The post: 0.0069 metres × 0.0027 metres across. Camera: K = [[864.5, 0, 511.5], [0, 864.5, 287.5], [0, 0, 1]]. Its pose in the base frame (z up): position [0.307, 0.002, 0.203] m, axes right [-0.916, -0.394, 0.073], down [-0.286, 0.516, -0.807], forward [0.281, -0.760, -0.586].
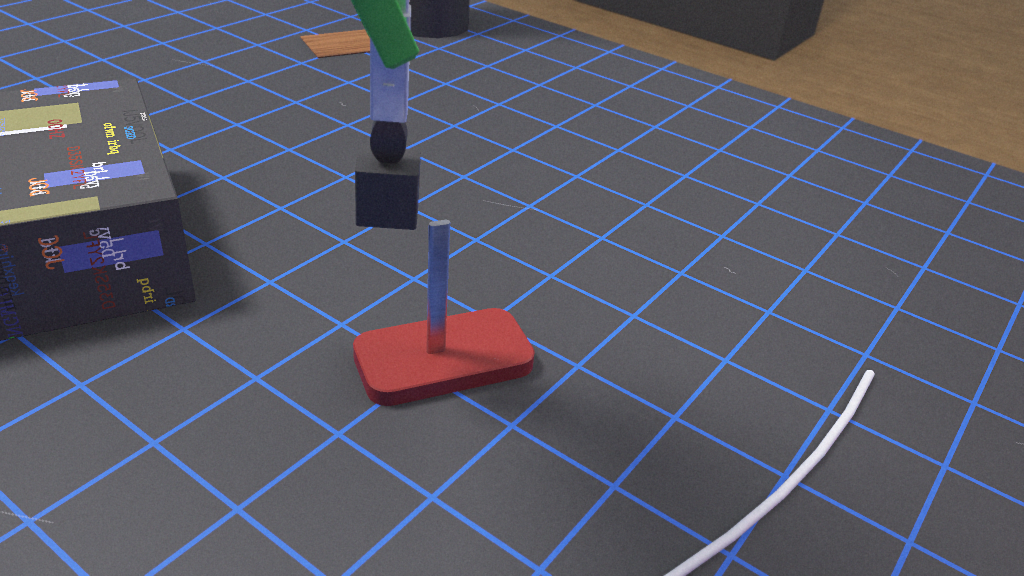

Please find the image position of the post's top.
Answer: [439, 222]

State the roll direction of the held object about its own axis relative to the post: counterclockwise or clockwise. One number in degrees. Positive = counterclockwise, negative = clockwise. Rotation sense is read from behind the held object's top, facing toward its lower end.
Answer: -20

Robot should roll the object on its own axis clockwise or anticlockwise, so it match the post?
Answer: anticlockwise

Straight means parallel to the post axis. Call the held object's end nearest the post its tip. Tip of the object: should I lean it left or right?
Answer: Right.

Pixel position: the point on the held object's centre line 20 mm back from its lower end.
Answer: [388, 158]

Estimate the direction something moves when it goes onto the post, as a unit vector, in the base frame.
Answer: [0.00, 0.00, -1.00]

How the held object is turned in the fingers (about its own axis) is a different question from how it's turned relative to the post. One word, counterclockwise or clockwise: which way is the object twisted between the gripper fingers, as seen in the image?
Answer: clockwise

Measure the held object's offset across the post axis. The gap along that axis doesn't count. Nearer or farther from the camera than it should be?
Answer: nearer

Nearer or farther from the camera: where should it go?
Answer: farther

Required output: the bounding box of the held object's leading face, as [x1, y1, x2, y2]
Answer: [355, 199, 418, 230]

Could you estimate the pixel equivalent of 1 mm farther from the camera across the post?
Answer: 1.7

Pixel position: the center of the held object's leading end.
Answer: [387, 214]

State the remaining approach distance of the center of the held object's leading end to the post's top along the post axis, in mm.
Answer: 6 mm

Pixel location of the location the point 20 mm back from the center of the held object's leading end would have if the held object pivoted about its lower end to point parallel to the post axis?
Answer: [386, 155]

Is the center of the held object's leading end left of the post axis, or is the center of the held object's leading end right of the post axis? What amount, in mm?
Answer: 16 mm left

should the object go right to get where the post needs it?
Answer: yes

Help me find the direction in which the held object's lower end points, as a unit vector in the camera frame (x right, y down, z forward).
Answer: [-0.11, 0.74, 0.66]

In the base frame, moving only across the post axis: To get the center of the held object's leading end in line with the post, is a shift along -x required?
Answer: Yes

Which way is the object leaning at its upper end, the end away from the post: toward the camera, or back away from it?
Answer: Toward the camera

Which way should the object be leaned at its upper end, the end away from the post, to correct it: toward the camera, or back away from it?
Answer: Back away from it

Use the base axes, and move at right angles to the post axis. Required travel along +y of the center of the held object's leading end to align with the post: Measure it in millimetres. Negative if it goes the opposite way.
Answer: -13

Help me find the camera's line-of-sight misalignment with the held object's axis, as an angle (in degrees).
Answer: 53

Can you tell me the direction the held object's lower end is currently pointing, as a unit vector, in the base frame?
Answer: [0.07, -0.08, -0.99]
